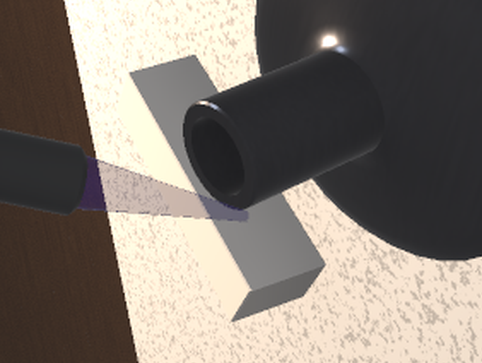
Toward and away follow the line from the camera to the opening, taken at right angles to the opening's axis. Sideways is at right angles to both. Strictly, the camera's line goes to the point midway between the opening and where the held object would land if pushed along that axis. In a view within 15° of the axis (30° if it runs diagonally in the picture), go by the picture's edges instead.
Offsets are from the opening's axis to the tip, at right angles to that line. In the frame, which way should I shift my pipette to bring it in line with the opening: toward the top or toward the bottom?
top

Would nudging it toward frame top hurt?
No

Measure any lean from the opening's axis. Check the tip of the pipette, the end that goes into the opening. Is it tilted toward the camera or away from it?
Toward the camera

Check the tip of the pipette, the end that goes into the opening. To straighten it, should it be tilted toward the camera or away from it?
Away from it

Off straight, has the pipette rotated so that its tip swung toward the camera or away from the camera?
Toward the camera

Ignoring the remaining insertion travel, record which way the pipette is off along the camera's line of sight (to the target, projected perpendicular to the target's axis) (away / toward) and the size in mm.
Toward, 10 mm

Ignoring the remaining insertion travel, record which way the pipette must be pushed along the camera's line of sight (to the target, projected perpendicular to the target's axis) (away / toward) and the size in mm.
Away, 10 mm

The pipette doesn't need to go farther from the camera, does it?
Yes, it does.

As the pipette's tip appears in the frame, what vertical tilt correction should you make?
Tip tilted up

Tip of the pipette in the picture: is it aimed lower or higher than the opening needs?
lower
